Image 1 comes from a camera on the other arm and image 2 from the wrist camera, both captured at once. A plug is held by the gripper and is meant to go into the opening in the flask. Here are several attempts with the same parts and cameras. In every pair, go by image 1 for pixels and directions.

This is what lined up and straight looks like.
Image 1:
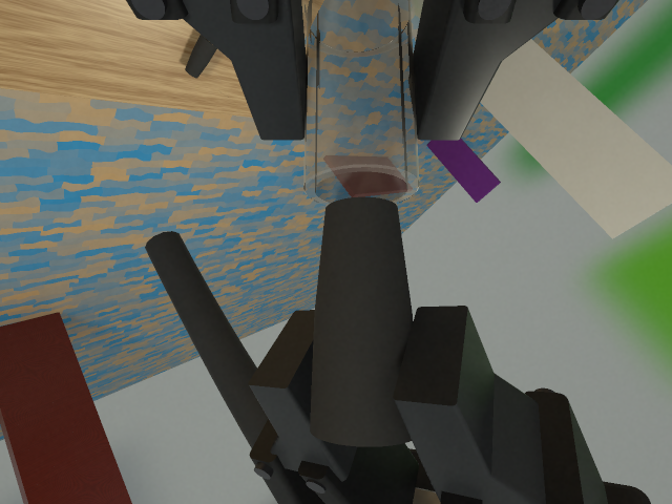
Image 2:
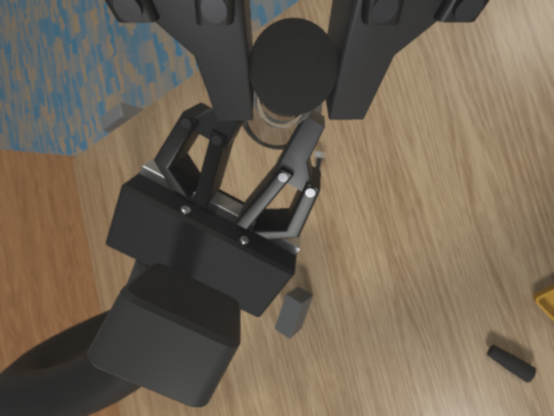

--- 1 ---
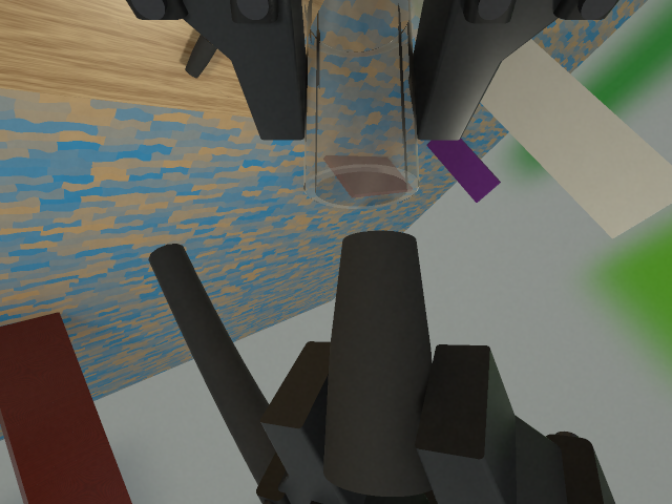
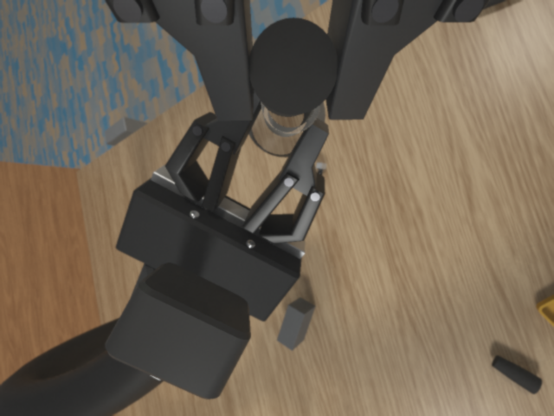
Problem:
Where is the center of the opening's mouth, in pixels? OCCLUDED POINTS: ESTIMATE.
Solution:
[361, 191]
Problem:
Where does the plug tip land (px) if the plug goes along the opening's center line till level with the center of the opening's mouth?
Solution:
[377, 191]

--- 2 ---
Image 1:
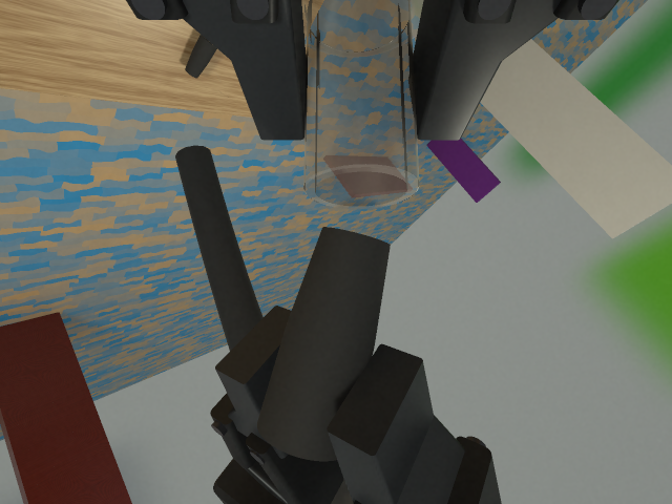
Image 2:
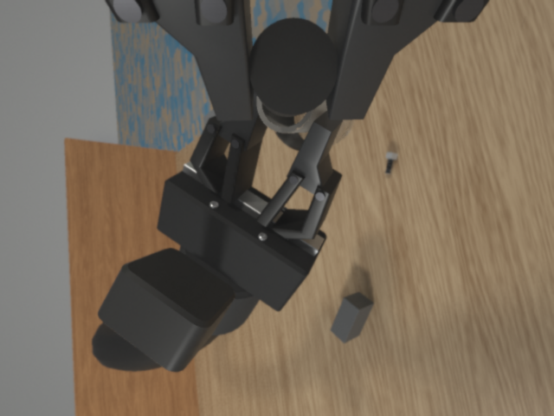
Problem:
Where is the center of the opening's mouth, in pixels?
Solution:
[361, 191]
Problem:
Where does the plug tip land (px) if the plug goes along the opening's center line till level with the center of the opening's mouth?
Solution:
[355, 196]

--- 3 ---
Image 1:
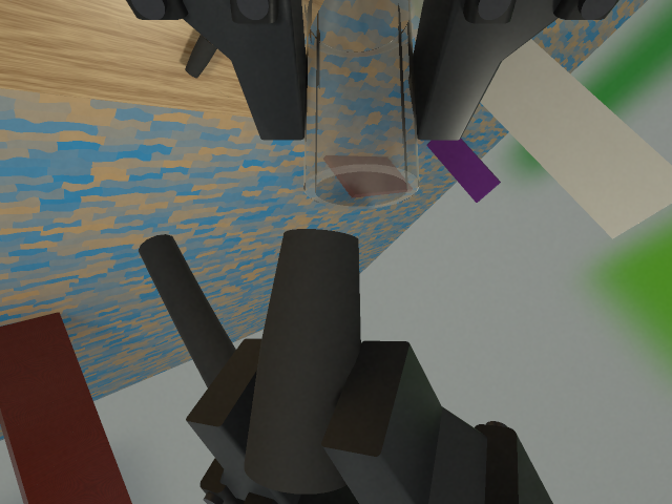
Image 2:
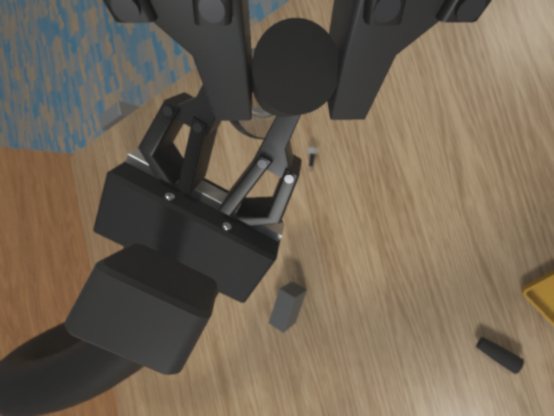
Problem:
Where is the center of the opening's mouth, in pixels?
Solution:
[361, 191]
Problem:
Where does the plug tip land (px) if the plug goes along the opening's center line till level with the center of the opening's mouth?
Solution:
[321, 188]

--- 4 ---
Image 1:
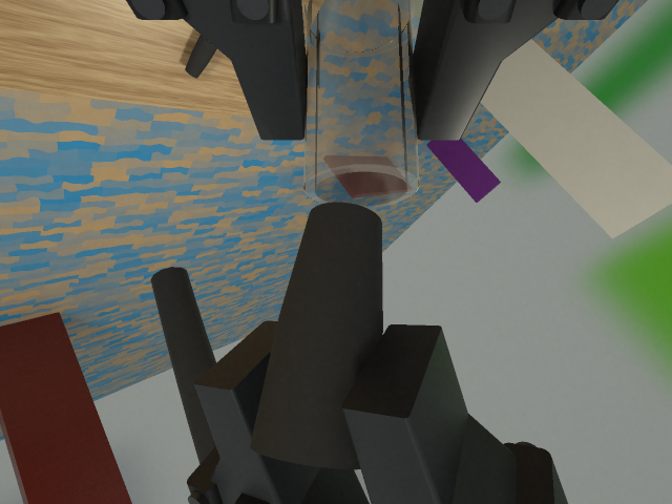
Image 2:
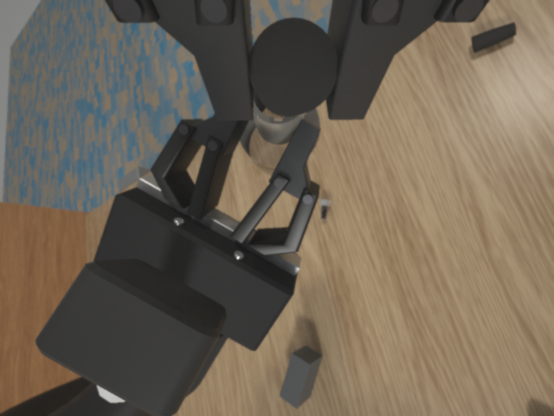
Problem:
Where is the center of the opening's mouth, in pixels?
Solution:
[361, 191]
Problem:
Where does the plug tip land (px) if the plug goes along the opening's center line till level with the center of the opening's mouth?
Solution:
[345, 189]

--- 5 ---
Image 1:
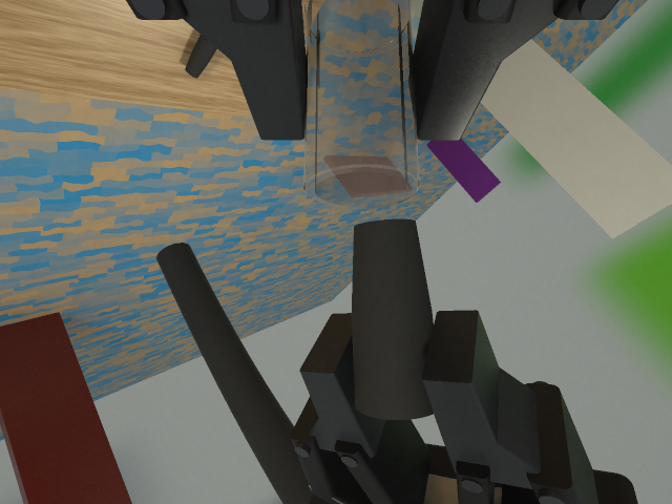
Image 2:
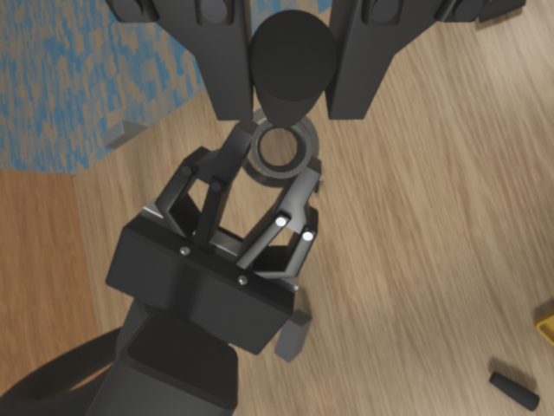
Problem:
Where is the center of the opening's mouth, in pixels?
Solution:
[361, 191]
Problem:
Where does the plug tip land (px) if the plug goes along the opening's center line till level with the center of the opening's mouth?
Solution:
[384, 210]
